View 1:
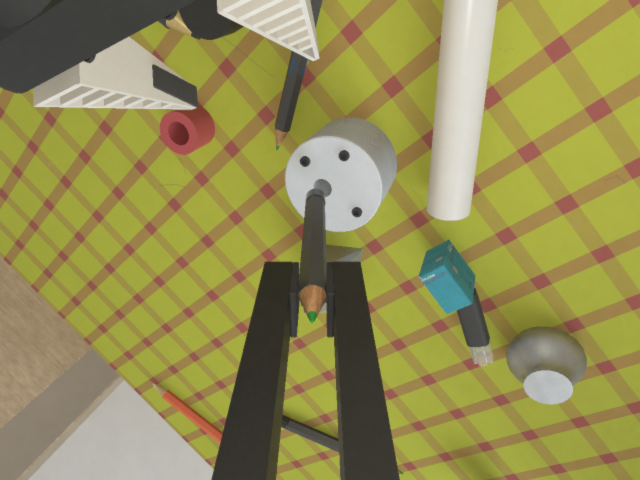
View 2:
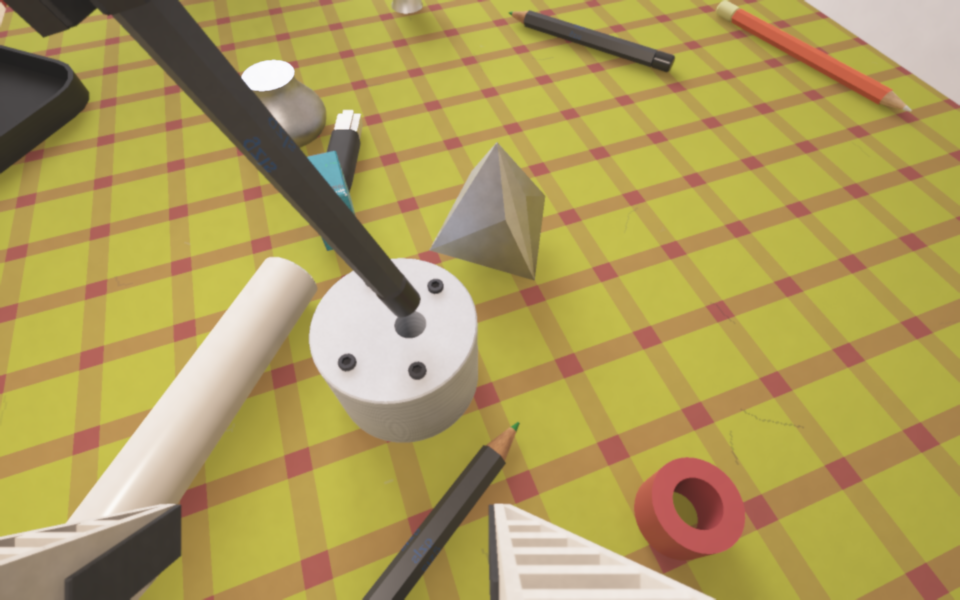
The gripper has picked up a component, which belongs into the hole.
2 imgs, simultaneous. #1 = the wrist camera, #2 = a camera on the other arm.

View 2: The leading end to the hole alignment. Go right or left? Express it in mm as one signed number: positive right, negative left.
-0.6
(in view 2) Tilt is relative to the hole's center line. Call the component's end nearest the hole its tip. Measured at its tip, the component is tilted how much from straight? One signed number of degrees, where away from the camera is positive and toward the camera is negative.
-8°
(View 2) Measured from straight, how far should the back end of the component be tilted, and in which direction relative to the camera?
8°, toward the camera
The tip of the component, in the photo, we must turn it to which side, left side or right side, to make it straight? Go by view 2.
left
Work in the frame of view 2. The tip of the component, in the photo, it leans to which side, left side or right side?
right
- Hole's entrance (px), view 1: (322, 188)
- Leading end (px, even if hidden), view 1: (315, 197)
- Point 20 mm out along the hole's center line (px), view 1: (308, 203)
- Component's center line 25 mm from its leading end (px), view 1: (315, 214)
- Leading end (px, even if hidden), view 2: (407, 305)
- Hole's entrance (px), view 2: (410, 324)
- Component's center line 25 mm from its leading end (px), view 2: (362, 253)
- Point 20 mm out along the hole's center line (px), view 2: (401, 288)
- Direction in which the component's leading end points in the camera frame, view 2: [0.35, 0.53, 0.77]
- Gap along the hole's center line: 10.2 mm
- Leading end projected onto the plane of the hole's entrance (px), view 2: (411, 322)
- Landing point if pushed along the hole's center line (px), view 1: (322, 189)
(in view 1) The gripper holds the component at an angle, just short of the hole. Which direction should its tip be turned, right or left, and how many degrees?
Right, 19 degrees
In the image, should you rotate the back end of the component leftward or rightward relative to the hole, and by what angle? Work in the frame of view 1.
Leftward, 19°
